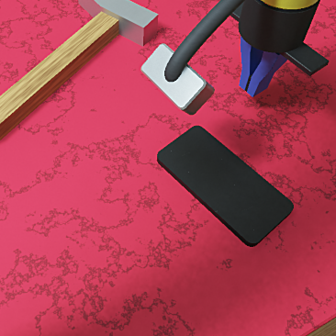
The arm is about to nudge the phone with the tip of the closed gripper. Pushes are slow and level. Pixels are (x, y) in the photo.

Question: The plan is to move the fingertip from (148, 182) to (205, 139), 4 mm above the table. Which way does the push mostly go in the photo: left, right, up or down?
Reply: right

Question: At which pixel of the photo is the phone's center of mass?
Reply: (222, 181)

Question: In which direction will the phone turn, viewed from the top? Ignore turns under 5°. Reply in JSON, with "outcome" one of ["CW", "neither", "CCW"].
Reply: {"outcome": "CW"}
